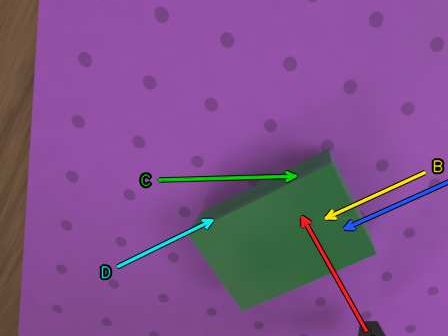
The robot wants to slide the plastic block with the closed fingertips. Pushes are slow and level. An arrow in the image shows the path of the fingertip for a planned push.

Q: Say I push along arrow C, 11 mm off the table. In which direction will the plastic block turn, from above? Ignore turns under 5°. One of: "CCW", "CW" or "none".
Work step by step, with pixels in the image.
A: The push goes from (159, 180) to (294, 176).
In the image, it goes mostly right.
The center of mass is at (284, 232). Projected to the push's height, it's at (283, 237).
The push's line passes above the center of mass.
Pushing right, above the center of mass, turns it clockwise.
Answer: CW
